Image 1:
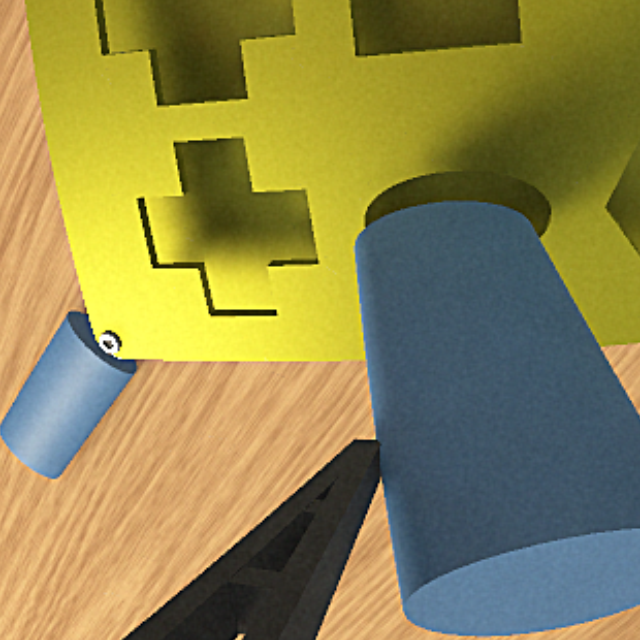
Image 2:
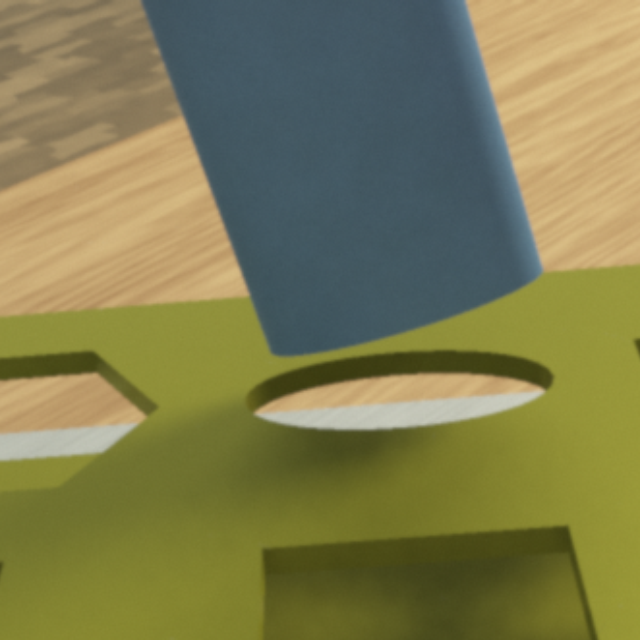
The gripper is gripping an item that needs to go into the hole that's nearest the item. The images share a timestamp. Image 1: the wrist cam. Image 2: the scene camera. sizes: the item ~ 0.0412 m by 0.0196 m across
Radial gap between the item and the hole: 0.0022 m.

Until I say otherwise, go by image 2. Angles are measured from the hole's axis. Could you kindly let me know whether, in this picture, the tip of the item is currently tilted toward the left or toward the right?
The tip is tilted toward the right.

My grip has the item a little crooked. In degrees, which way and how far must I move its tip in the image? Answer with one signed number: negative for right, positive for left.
14°

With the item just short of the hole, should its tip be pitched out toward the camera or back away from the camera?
Back away from the camera

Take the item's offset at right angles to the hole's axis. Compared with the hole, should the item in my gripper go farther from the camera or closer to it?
It should go closer to the camera.

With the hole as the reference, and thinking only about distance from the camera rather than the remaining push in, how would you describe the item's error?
Further from the camera than the target

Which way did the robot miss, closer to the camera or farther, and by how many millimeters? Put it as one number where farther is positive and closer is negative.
+0.9 mm

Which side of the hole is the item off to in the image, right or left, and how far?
Right, 1.5 mm

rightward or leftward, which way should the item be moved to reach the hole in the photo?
leftward

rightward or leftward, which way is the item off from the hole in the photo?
rightward
